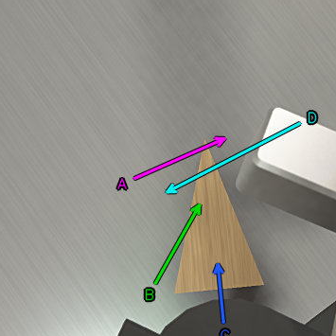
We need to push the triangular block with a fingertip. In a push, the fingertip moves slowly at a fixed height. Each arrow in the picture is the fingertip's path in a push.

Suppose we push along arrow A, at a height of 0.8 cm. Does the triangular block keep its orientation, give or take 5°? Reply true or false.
false
